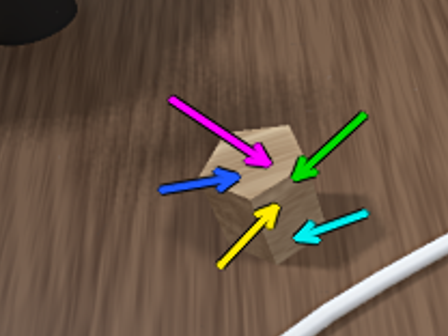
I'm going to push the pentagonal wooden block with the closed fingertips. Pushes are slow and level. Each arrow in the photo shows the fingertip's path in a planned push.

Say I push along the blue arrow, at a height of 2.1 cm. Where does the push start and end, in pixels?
From [162, 189] to [235, 177]

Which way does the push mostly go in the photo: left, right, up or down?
right

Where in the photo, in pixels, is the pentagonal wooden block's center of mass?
[267, 193]

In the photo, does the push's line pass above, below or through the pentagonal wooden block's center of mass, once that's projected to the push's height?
Above it

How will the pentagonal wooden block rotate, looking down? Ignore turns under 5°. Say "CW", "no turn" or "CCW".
CW
